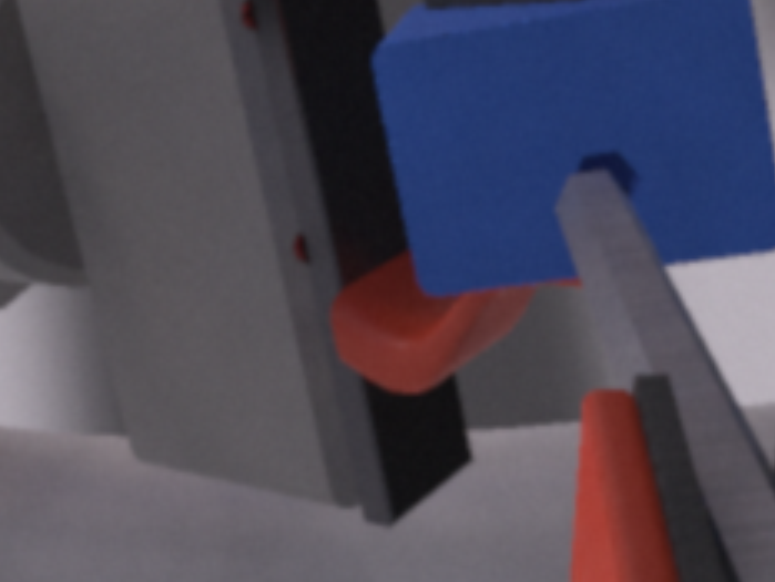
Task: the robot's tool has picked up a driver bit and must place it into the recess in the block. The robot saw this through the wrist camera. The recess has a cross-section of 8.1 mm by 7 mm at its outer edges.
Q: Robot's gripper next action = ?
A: Tilt the driver bit's back end 9° left and 3° farther from the camera, pivoting on its tip. Roll it 3° counterclockwise, as seen from its back end. Shift the driver bit 1.3 mm right and 4.7 mm farther from the camera. Then slide it straight in.
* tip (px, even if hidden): (591, 202)
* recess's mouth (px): (605, 182)
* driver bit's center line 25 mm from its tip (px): (629, 287)
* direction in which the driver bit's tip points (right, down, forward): [0.00, -0.19, 0.98]
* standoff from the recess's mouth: 21.7 mm
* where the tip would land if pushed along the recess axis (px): (599, 141)
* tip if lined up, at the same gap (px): (598, 247)
